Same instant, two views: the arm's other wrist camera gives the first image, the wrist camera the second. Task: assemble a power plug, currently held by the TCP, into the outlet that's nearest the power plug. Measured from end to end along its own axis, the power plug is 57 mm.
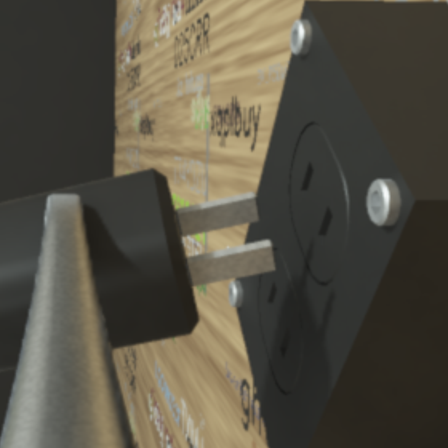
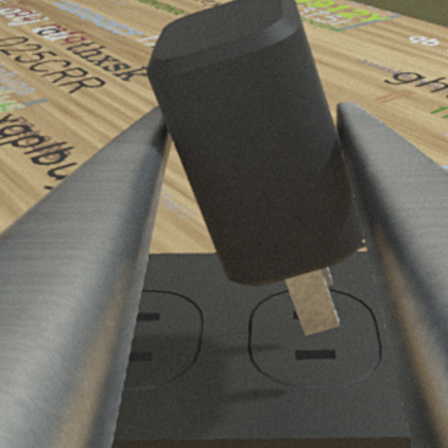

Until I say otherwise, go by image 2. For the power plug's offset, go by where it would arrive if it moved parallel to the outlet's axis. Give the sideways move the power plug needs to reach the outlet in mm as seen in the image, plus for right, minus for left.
-1 mm
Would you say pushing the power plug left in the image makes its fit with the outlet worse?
No
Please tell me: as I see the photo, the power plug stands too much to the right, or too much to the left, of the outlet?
Too much to the right
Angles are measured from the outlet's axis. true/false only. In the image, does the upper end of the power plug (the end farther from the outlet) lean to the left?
true
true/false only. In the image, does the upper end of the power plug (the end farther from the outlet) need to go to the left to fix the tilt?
false
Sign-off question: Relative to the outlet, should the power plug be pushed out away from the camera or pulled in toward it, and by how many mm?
Out away from the camera, 8 mm
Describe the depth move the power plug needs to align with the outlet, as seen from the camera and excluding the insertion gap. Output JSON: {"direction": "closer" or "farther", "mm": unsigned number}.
{"direction": "farther", "mm": 8}
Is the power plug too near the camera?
Yes
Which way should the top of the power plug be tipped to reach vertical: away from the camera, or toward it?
away
